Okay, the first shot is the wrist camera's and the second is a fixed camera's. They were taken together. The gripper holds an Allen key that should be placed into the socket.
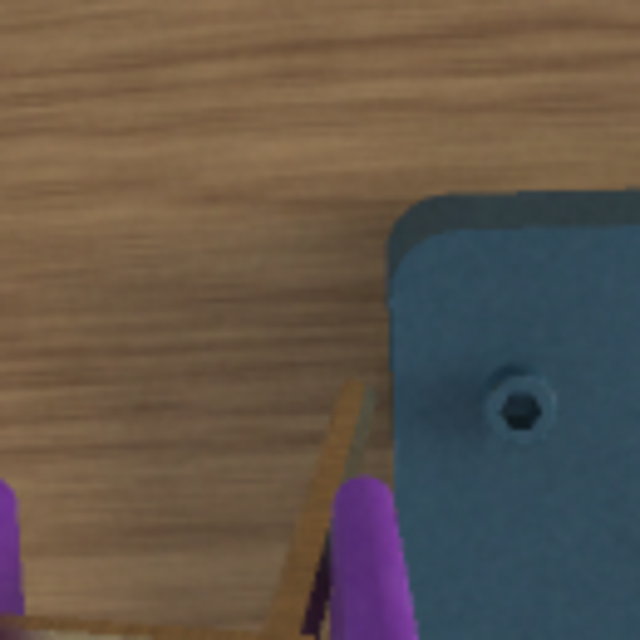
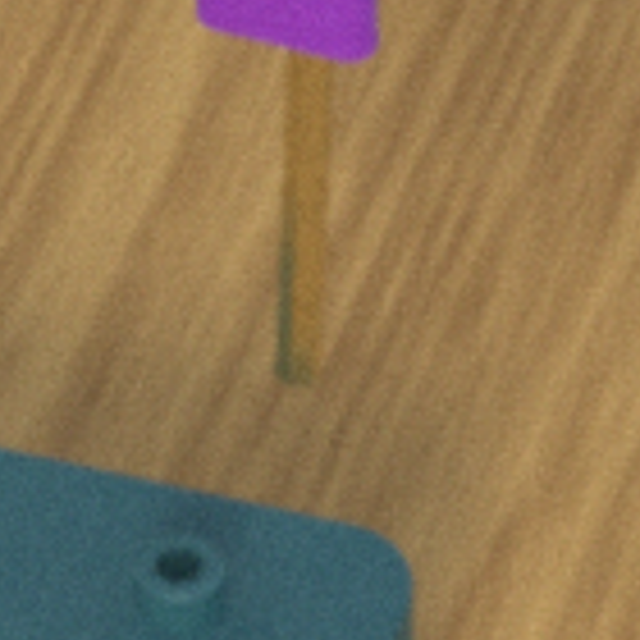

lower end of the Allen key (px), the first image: (357, 395)
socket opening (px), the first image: (520, 411)
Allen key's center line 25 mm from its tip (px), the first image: (337, 467)
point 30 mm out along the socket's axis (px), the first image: (548, 499)
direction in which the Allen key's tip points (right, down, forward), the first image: [0.13, -0.40, 0.91]
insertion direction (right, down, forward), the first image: [0.04, -0.41, 0.91]
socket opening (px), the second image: (179, 565)
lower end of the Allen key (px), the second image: (297, 375)
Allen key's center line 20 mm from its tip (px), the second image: (303, 231)
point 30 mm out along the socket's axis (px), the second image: (172, 364)
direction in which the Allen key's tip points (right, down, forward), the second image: [-0.01, 0.78, 0.62]
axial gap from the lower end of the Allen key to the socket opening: 10.4 mm
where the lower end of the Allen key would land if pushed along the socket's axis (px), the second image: (298, 443)
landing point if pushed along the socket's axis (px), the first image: (356, 370)
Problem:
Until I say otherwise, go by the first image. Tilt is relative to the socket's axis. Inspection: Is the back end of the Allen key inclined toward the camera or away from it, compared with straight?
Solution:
The back end is inclined 1.6° toward the camera.
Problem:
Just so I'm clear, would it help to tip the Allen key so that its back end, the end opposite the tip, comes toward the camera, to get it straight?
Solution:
No
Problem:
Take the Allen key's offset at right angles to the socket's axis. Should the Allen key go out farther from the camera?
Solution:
Yes
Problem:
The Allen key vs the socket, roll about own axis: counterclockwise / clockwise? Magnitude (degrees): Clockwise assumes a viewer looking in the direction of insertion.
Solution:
Can't tell exactly from this view: probably between 16.0° clockwise and 15.0° counterclockwise. I'd look again from closer, or from another side.
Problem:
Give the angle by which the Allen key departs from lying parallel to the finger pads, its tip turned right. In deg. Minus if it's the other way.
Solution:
7.9
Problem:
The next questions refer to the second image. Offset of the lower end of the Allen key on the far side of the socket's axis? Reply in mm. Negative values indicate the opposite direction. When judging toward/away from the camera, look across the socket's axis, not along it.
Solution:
18.0
